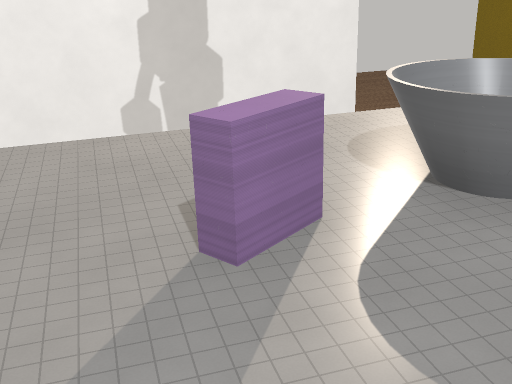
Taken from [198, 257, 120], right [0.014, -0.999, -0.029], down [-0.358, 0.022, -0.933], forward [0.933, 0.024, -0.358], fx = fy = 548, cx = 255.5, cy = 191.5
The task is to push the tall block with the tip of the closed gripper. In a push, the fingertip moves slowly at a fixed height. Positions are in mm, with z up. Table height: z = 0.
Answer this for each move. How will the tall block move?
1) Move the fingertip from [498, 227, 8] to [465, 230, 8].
It slides, and turns clockwise by about 15° (seen from above).
